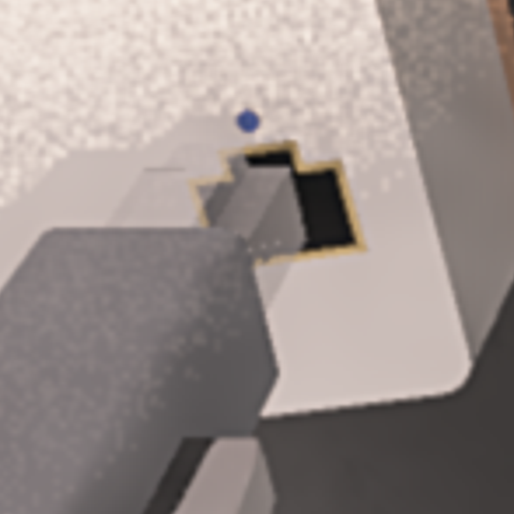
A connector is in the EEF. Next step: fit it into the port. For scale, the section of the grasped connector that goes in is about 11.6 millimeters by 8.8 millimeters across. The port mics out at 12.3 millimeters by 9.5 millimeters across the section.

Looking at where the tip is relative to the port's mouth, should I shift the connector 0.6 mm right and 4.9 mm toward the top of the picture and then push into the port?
No. That move goes the wrong way. Tilt the connector's rear end 9° toward the top of the picture, pivoting on its tip. Roll it 7° counterclockwise, as seen from its rear end. Shift the connector 0.6 mm right and 4.9 mm toward the bottom of the picture. Then guide it straight in.
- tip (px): (226, 202)
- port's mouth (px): (277, 215)
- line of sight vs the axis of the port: 28°
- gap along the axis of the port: 9.5 mm
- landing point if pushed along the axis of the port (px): (262, 161)
